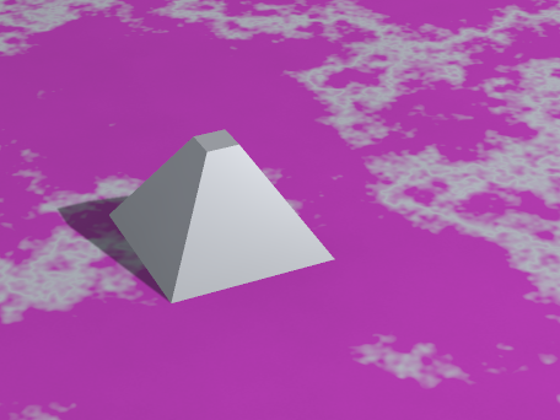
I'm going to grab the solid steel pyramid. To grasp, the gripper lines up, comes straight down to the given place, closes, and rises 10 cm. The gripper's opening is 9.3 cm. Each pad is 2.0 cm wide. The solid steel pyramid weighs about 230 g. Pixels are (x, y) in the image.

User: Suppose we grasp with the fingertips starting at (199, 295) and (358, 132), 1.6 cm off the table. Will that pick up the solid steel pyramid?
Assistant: No.
